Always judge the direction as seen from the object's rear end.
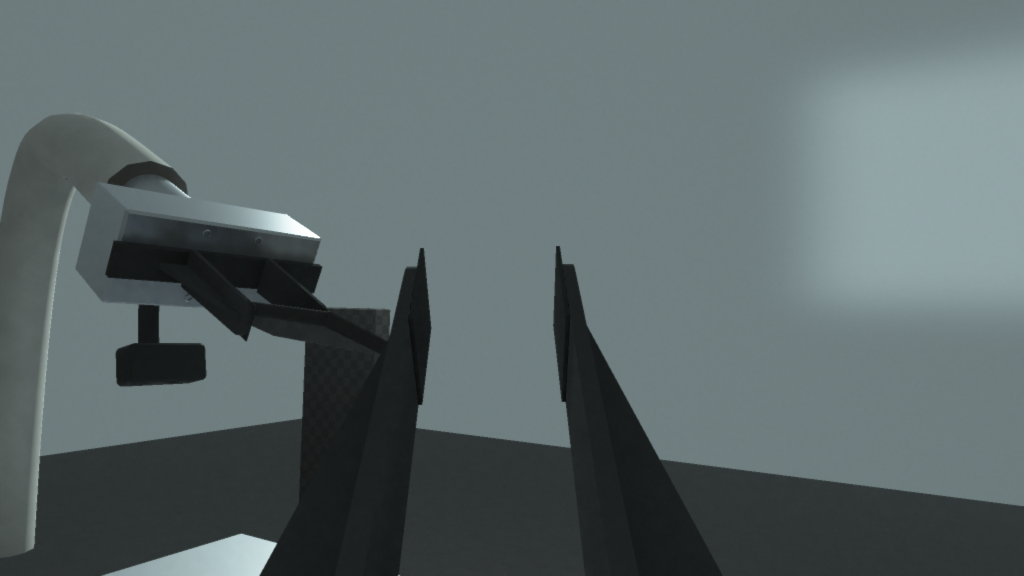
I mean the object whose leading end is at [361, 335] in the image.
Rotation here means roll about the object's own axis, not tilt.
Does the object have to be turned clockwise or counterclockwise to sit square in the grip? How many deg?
20.2 degrees clockwise
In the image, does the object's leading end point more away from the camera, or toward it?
Toward
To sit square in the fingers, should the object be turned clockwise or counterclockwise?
Clockwise
